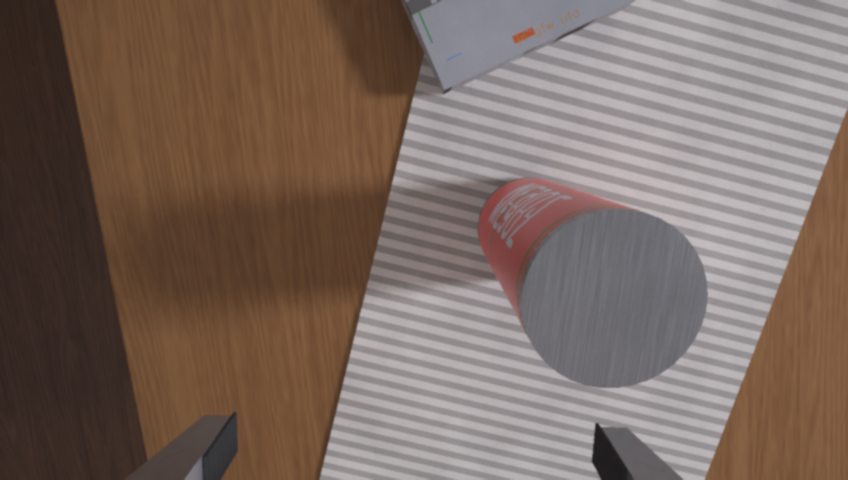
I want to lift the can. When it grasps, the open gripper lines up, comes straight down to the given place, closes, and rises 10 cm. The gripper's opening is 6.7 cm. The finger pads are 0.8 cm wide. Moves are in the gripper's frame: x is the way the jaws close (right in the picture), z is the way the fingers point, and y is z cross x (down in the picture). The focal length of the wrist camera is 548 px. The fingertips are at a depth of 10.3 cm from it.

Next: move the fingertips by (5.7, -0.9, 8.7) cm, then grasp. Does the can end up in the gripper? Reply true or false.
true

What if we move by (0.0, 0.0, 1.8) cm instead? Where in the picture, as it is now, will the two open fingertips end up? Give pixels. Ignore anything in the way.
(265, 389) and (568, 398)

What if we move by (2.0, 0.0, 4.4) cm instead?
(368, 348) and (619, 356)

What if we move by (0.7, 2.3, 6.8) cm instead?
(334, 386) and (544, 392)

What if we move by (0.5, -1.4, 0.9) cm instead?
(276, 344) and (613, 354)

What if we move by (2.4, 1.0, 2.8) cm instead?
(375, 412) and (652, 421)

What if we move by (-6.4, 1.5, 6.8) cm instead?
(109, 356) and (322, 362)

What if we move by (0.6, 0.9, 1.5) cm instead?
(290, 435) and (597, 444)
